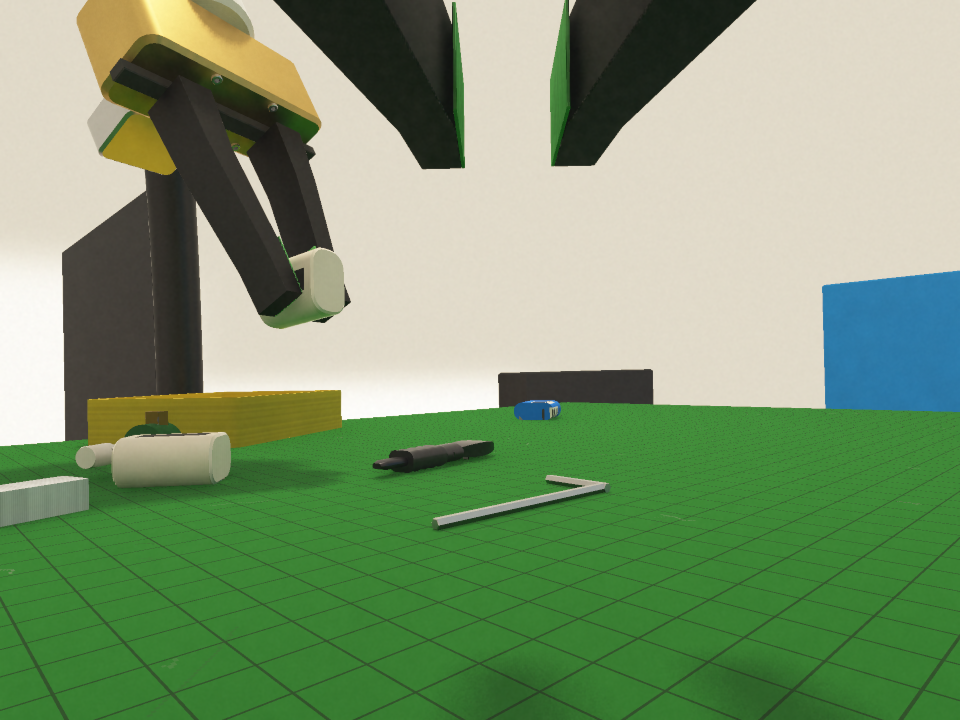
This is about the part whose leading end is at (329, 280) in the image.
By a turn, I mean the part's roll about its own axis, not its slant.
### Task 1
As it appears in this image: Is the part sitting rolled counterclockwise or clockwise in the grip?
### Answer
Clockwise
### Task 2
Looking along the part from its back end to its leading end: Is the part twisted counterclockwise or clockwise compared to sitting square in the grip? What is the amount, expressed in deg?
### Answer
5° counterclockwise
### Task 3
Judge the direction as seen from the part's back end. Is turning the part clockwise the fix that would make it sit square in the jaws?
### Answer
Yes
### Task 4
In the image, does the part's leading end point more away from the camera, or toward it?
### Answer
Toward
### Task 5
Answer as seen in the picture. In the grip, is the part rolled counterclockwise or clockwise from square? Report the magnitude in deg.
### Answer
5° clockwise
